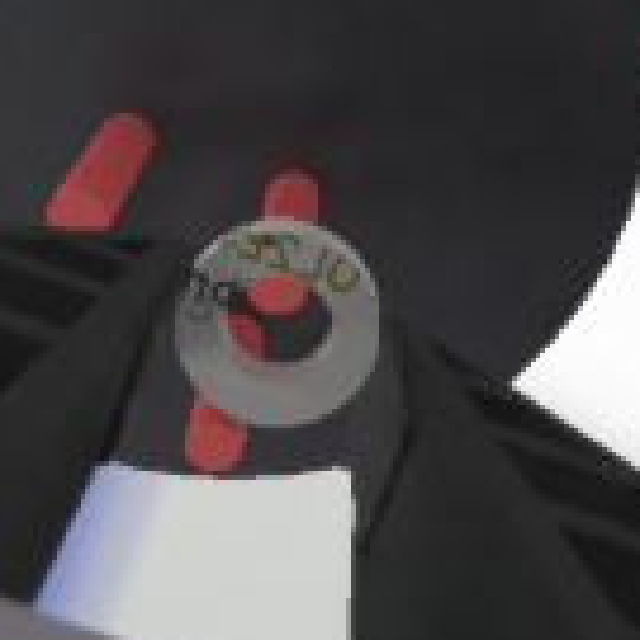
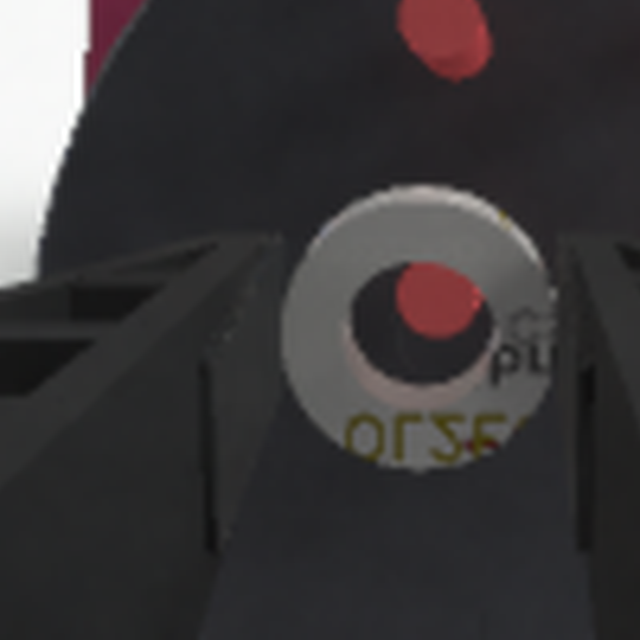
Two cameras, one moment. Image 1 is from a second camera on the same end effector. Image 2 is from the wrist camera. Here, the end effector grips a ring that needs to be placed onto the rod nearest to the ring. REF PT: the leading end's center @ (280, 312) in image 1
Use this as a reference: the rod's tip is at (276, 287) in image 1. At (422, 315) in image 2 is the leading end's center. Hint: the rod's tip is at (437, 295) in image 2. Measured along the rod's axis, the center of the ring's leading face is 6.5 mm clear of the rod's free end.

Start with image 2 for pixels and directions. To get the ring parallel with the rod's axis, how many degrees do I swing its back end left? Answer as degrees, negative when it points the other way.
2
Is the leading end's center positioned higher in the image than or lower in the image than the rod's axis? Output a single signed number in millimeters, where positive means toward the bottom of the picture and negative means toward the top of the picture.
0.9
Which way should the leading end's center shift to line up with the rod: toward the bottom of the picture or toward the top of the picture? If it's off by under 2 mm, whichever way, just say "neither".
neither
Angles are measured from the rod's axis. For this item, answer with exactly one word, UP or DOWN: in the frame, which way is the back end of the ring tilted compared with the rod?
DOWN
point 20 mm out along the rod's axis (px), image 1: (255, 395)
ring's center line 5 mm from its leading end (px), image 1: (277, 330)
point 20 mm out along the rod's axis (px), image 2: (416, 319)
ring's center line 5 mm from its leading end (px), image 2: (419, 335)
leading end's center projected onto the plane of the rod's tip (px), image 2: (429, 307)
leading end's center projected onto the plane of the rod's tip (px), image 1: (285, 281)
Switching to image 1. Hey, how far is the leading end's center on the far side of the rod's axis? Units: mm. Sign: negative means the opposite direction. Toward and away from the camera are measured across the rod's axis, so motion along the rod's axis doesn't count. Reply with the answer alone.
-0.8
